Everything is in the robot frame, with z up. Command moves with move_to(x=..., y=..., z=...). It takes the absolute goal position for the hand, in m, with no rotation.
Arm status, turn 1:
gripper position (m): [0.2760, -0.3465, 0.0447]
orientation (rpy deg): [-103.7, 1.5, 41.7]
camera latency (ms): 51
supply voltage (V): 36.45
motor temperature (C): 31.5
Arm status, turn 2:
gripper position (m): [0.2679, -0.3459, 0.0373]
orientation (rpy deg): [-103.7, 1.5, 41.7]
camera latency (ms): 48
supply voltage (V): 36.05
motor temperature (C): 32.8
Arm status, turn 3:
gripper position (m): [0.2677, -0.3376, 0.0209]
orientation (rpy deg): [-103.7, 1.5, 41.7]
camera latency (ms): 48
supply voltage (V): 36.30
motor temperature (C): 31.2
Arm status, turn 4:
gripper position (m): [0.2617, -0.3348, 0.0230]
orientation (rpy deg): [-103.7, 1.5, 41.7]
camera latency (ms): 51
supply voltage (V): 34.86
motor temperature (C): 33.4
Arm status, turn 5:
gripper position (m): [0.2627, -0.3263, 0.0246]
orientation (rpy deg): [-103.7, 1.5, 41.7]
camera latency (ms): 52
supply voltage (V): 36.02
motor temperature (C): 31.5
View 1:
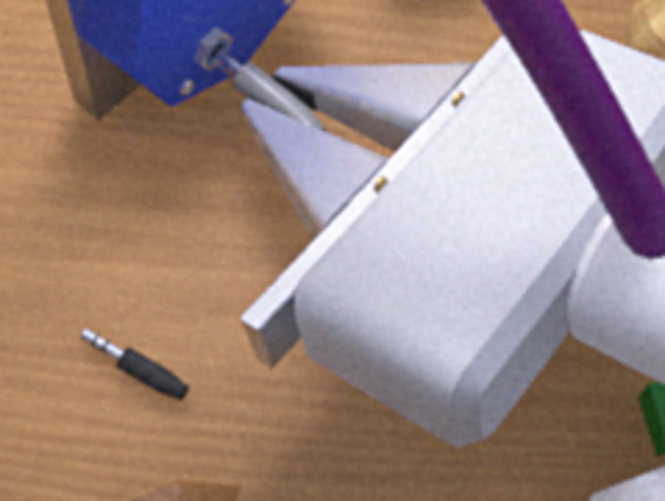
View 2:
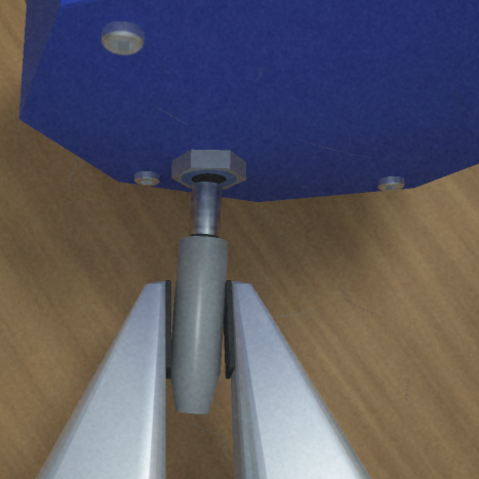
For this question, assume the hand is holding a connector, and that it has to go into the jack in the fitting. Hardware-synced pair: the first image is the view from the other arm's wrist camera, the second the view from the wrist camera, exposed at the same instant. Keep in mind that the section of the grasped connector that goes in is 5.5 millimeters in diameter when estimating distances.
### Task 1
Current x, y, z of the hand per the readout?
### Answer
[0.2627, -0.3263, 0.0246]
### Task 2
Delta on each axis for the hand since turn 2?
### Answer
[-0.0052, 0.0196, -0.0127]
